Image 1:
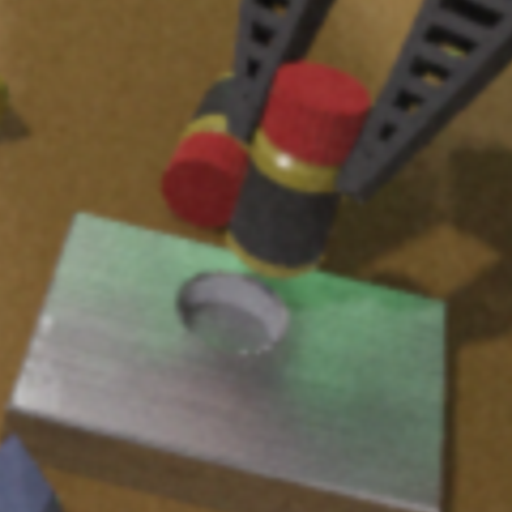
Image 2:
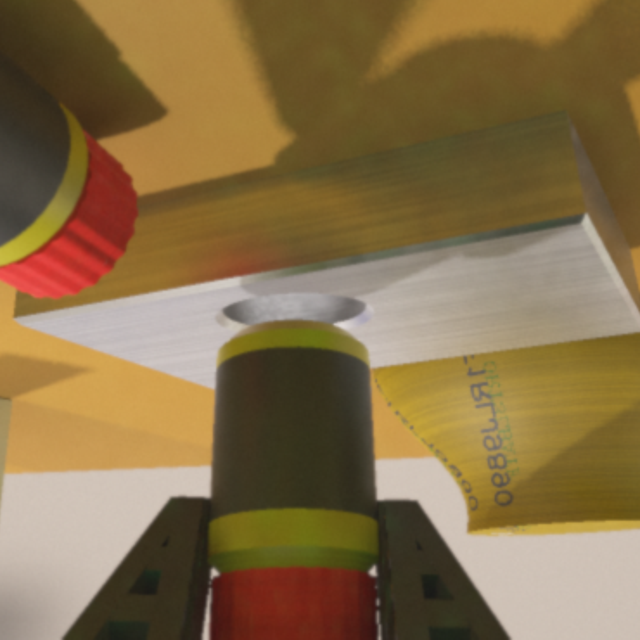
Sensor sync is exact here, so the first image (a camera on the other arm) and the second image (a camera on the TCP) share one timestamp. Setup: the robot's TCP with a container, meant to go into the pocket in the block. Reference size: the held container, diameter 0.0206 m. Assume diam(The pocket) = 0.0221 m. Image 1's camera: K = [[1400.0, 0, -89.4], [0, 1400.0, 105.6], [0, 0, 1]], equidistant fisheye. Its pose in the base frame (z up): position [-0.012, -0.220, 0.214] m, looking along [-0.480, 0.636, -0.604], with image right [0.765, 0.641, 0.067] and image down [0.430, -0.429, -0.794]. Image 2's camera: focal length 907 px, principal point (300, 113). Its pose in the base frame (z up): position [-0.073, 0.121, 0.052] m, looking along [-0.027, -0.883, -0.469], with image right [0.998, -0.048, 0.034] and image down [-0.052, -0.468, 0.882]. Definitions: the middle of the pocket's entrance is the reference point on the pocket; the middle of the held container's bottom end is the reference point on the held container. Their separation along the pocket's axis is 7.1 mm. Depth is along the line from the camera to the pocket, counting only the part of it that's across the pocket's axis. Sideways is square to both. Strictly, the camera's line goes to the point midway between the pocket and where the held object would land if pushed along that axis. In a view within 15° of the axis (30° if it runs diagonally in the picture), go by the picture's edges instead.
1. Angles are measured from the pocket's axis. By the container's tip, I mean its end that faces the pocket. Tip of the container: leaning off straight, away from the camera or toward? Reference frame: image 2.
Away

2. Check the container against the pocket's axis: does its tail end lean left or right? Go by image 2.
Left

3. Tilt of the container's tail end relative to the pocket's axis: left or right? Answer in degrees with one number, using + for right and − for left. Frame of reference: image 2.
-2

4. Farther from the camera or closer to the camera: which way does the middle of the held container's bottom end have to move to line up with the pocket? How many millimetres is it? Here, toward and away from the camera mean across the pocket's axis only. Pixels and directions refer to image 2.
Farther, 13 mm
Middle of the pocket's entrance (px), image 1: (232, 310)
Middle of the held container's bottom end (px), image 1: (270, 254)
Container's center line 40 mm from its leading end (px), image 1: (322, 91)
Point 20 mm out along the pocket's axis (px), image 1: (253, 239)
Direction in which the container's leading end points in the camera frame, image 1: [-0.12, 0.85, 0.52]
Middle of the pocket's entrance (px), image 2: (294, 316)
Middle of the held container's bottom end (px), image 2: (293, 342)
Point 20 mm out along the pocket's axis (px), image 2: (299, 455)
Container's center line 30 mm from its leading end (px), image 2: (293, 588)
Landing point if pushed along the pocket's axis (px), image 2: (291, 291)
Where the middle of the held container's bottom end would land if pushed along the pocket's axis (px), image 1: (263, 278)
